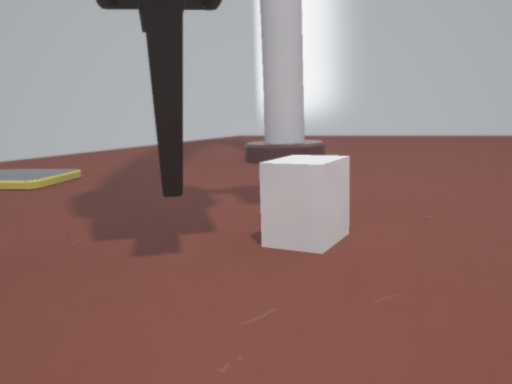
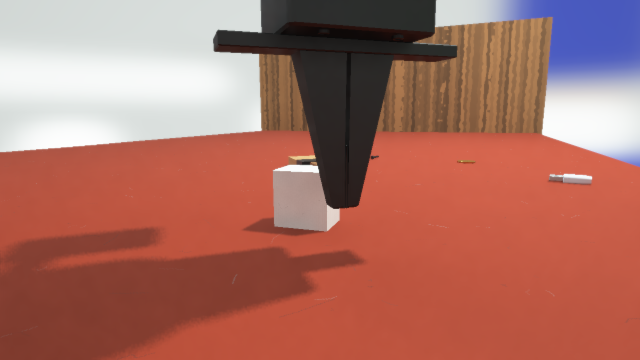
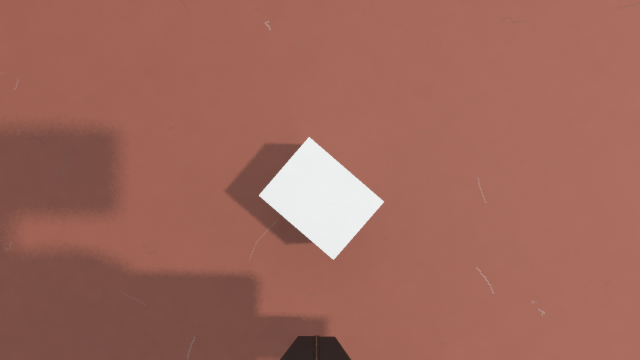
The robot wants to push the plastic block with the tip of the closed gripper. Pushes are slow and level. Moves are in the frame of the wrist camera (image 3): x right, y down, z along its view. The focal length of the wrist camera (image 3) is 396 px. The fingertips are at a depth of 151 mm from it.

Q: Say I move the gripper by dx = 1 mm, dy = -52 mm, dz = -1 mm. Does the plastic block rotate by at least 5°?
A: Yes.
